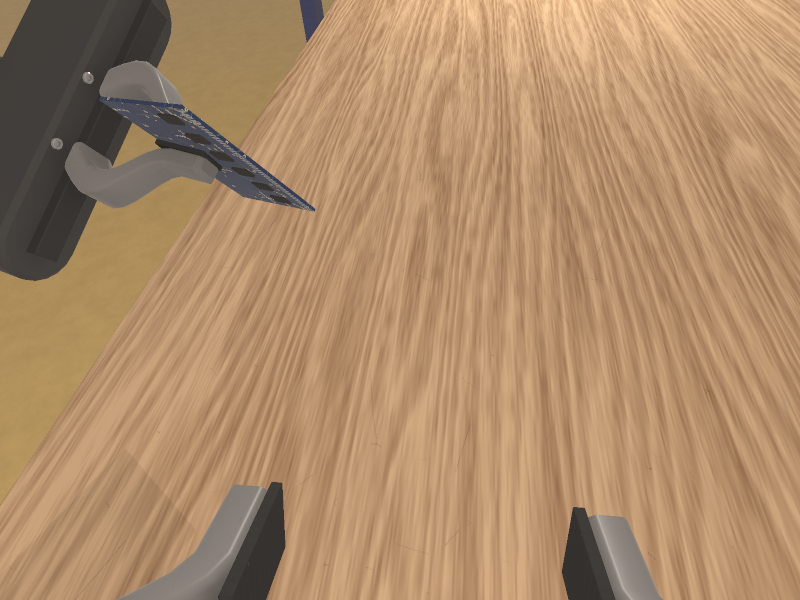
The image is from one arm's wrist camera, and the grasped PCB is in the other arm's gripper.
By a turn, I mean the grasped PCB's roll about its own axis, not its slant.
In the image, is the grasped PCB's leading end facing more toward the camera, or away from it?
toward
